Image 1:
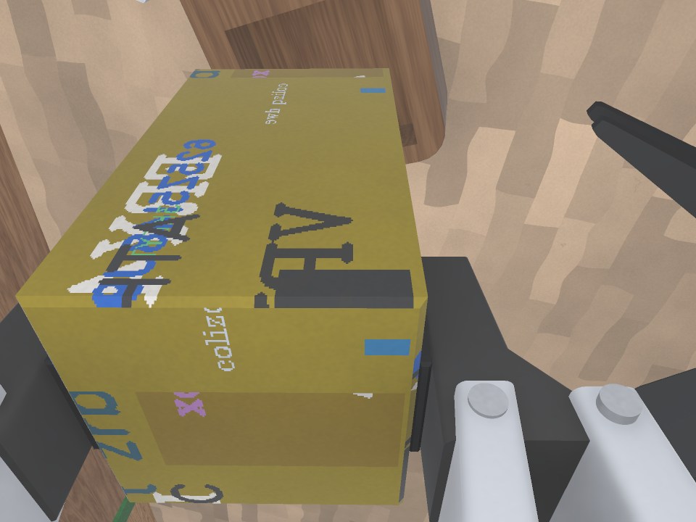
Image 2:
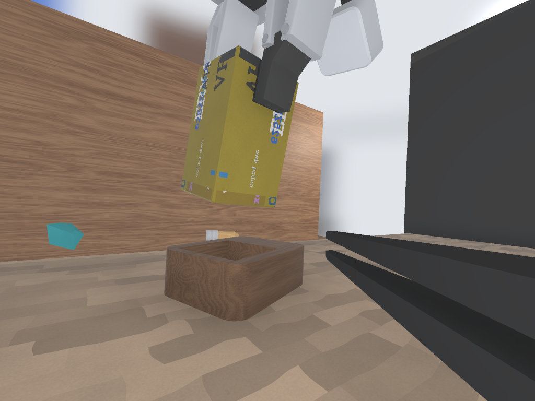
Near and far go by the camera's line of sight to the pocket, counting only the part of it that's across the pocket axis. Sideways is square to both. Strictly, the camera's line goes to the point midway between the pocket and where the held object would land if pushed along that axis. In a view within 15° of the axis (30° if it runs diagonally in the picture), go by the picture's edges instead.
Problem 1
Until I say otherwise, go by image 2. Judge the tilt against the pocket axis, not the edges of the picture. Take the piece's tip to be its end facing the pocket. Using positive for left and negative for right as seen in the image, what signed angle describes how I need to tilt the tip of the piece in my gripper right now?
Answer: -7°
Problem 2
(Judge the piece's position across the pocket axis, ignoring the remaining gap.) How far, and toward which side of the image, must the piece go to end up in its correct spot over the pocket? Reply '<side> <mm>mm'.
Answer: right 4mm
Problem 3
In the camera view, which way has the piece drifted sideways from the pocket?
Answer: To the left
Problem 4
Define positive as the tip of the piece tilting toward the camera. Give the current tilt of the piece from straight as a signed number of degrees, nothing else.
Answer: -7
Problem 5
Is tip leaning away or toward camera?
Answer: away
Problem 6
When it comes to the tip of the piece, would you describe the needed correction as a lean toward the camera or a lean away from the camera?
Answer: Toward
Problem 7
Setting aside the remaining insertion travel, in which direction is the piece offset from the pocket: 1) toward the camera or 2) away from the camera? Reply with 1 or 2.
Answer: 1
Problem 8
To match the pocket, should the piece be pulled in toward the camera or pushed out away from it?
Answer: Pushed out
